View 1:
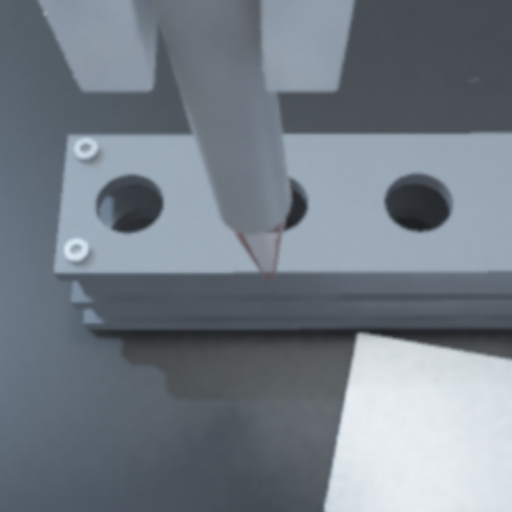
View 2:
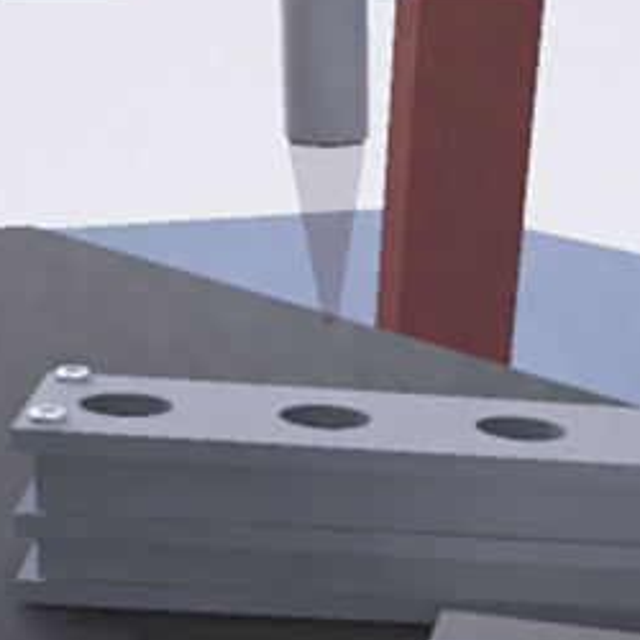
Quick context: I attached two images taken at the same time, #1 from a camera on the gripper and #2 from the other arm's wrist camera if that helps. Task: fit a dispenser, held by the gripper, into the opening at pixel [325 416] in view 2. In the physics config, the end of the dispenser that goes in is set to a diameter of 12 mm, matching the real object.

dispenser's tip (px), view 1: (269, 275)
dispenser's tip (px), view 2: (330, 323)
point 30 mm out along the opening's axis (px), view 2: (333, 253)
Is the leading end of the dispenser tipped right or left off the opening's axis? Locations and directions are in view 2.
right
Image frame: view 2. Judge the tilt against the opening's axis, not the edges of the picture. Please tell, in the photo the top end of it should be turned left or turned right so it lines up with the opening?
right
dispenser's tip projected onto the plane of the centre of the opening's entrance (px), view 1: (273, 326)
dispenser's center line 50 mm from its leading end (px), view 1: (236, 125)
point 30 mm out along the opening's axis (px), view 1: (270, 123)
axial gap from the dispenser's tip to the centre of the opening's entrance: 24.8 mm
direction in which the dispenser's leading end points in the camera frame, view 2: [-0.01, 0.89, 0.46]
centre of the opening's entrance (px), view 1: (274, 203)
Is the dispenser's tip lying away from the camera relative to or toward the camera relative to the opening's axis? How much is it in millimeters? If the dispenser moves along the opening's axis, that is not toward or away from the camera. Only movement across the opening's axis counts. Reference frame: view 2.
toward, 34.8 mm
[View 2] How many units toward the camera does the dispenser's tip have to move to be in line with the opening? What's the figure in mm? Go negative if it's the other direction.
-34.8
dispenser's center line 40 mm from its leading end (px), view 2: (325, 60)
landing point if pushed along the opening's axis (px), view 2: (322, 470)
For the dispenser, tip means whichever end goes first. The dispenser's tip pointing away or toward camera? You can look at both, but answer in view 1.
away
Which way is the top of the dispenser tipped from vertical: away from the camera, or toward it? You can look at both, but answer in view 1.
toward
